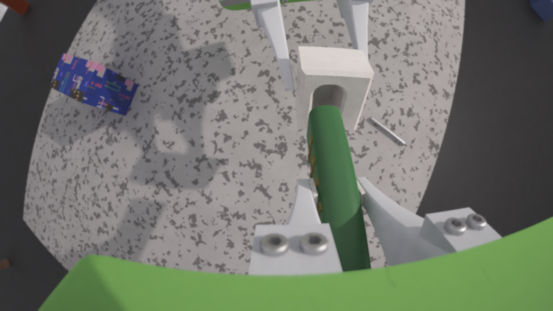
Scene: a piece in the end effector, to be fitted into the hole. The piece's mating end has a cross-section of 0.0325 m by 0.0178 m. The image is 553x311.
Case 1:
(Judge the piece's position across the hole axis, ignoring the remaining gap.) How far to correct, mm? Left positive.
-4.3 mm

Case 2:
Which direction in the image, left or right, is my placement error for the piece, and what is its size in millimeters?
Left, 4.3 mm

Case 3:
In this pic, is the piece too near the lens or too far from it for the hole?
Too near

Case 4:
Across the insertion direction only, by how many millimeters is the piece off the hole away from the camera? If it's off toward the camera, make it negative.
-1.6 mm

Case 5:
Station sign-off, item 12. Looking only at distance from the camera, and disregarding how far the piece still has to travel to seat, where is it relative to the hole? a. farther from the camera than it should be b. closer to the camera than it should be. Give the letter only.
b

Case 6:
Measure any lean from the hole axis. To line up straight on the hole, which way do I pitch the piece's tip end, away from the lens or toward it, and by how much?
Away from the lens, 2°

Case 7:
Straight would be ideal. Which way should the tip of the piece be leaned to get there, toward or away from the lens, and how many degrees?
Away from the lens, 2°
